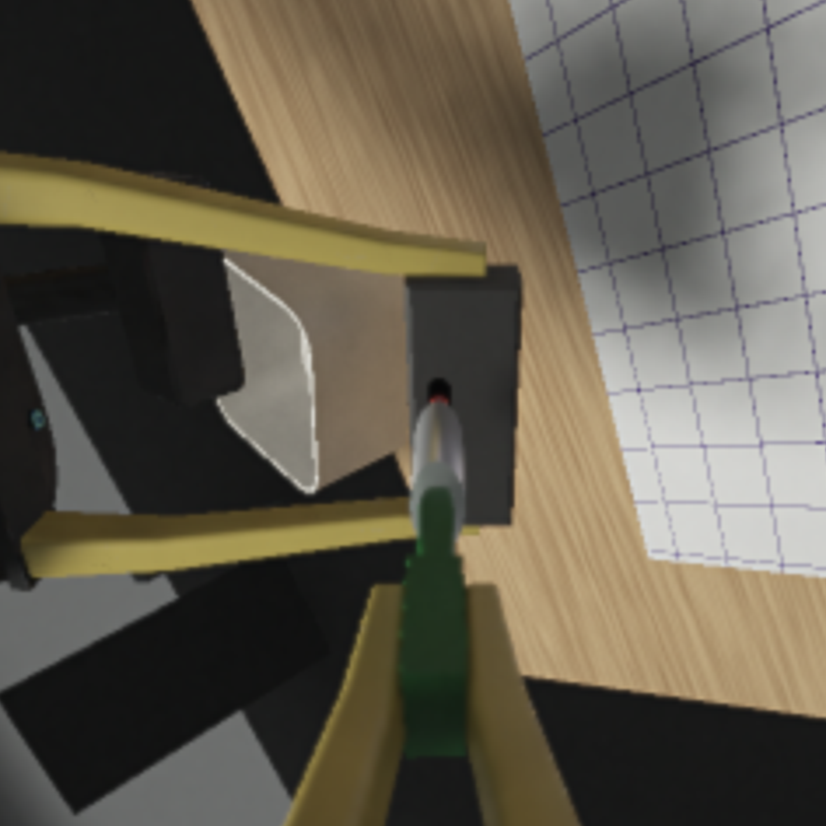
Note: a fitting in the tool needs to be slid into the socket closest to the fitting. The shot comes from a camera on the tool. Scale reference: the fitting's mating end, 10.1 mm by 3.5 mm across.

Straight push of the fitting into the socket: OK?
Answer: Yes. It's lined up and straight, so push it straight in.
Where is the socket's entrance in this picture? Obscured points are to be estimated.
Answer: (439, 405)
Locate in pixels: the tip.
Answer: (439, 419)
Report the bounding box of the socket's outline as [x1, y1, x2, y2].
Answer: [427, 378, 451, 430]
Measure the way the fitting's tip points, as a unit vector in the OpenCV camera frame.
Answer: [-0.03, -0.58, 0.81]
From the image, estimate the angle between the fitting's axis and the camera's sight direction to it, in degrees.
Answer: 23°
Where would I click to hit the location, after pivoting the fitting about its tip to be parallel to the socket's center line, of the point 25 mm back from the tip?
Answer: (438, 478)
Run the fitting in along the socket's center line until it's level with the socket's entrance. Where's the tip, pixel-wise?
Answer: (439, 405)
